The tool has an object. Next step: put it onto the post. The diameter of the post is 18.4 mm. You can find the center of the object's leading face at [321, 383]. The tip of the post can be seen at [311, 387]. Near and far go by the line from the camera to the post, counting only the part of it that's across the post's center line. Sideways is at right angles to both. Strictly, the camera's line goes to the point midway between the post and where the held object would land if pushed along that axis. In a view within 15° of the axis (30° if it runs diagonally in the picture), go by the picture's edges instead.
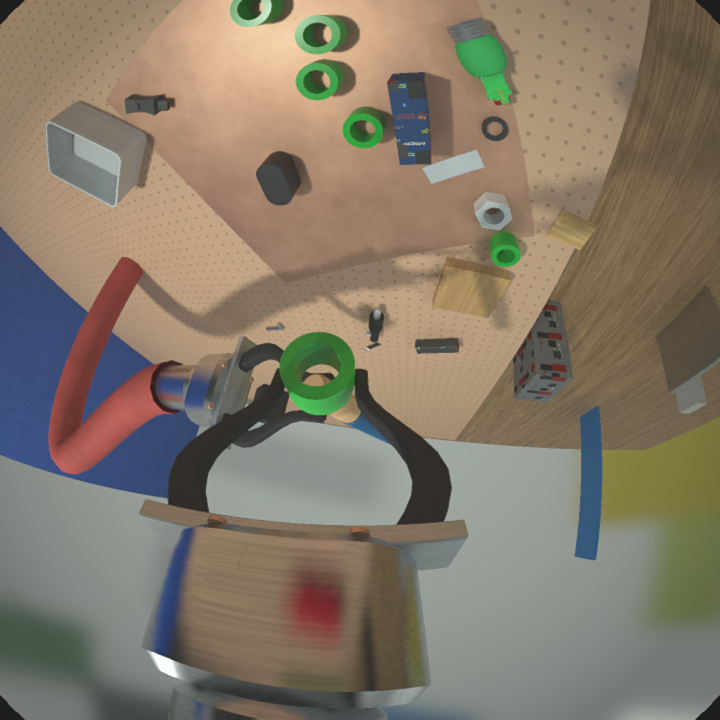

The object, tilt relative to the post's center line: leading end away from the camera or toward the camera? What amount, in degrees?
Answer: 27 degrees away
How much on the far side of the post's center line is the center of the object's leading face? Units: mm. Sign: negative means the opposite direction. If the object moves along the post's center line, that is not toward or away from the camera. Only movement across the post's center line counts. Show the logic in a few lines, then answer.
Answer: Leading end at [321, 383], post at [311, 387]
Gap along the axis ≈ 12.6 mm
Pushed straight on, it lands at [335, 392]
Its miss has a component of 22.2 px toward the camera
Scale that way ≈ 1.38 px/mm
Offset = 22.2 / 1.38 = 16.1 mm
So: -16.1
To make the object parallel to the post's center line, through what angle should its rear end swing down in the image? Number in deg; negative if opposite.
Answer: 16
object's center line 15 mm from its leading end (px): [318, 370]
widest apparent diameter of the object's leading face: 66 px
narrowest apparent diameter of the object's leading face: 60 px
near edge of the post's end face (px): [320, 393]
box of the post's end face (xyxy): [300, 374, 323, 401]
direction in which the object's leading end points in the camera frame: [-0.03, 0.46, 0.89]
